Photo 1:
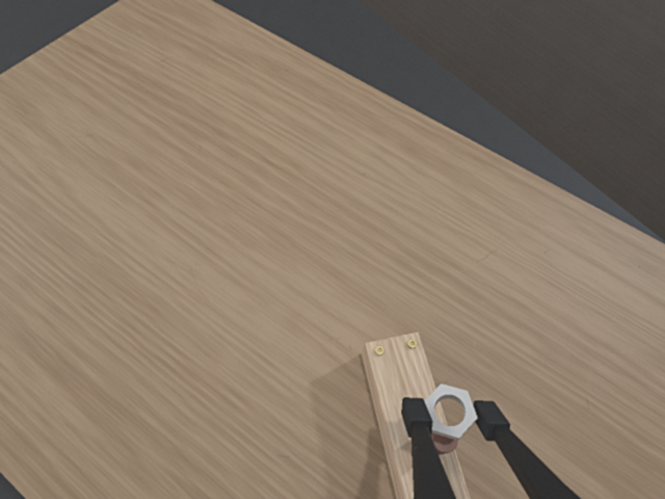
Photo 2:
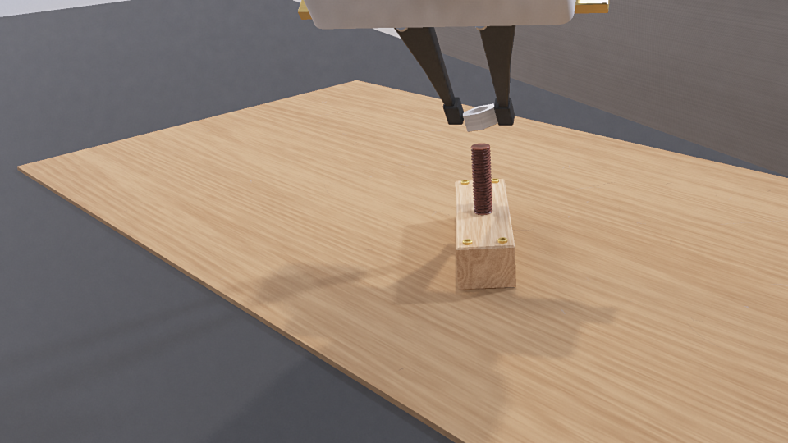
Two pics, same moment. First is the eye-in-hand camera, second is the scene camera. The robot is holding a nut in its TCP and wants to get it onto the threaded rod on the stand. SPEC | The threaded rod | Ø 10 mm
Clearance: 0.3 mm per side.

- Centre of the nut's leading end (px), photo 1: [449, 413]
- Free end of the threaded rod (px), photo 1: [445, 438]
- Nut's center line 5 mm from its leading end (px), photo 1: [449, 411]
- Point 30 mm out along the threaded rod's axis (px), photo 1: [471, 431]
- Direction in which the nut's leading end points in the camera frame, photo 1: [0.19, 0.47, 0.86]
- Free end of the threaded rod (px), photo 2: [480, 145]
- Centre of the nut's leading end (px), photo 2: [482, 125]
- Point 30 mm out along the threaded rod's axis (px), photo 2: [478, 87]
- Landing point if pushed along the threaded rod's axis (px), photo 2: [483, 141]
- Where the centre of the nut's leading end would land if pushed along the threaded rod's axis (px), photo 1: [443, 416]
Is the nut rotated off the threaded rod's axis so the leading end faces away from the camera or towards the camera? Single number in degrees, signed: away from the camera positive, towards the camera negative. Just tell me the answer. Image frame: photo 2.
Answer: -4
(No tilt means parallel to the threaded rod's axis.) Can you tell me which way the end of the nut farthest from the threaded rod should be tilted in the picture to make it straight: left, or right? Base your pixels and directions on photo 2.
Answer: Right
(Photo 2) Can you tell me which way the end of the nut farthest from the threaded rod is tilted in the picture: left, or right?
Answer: Left
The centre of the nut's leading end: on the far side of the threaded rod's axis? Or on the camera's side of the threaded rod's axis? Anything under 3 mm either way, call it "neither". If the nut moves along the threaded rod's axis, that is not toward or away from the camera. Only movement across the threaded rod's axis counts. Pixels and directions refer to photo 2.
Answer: Far side
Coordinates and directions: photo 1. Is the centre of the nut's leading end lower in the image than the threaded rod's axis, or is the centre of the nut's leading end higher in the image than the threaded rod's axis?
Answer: Higher
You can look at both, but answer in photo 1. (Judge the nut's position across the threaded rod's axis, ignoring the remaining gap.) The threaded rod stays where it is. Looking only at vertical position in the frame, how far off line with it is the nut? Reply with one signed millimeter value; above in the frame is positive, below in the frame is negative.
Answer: +7.3 mm
